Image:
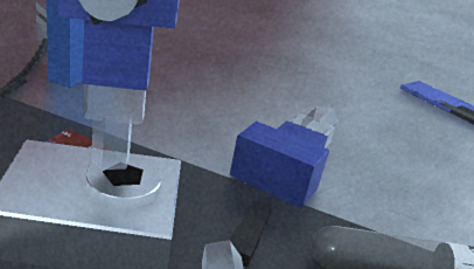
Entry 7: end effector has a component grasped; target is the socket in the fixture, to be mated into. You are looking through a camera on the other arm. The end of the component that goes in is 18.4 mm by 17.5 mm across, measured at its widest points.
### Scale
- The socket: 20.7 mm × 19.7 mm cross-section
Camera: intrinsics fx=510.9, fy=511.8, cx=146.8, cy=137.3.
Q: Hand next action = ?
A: Swing the component's top 9° closer to the camera, pivoting on its leading end. Move the component 6 mm right. Then slide it straight in.

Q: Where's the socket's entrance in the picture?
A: (123, 174)

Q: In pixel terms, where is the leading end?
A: (111, 162)

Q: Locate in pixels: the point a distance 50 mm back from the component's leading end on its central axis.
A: (117, 59)

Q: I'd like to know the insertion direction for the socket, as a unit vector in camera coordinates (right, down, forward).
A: [-0.08, 0.85, 0.52]

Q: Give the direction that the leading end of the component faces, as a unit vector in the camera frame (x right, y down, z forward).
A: [-0.08, 0.93, 0.37]

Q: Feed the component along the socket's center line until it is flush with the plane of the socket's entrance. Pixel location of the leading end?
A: (110, 174)
